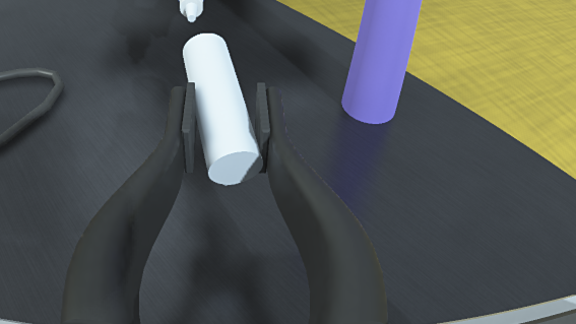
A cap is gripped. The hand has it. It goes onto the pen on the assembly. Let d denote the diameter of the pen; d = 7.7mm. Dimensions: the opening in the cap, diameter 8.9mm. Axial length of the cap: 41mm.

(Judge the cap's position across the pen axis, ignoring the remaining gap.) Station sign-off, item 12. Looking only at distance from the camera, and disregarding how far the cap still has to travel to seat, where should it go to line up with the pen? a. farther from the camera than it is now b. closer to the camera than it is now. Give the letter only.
b
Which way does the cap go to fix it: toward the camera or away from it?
Toward the camera, 5.2 mm.
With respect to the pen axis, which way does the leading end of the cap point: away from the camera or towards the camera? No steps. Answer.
towards
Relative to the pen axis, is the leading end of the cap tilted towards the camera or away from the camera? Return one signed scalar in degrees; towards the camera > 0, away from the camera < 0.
6
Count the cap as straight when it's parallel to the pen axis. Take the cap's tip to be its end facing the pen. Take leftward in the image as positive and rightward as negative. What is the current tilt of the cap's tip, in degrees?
8°
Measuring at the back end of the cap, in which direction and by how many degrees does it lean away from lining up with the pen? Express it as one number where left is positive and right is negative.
-8°
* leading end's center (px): (204, 50)
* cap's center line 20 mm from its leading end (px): (218, 101)
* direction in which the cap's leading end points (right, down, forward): [-0.19, -0.72, 0.66]
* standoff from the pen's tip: 9.1 mm
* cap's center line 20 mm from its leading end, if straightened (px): (207, 95)
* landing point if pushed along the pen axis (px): (203, 33)
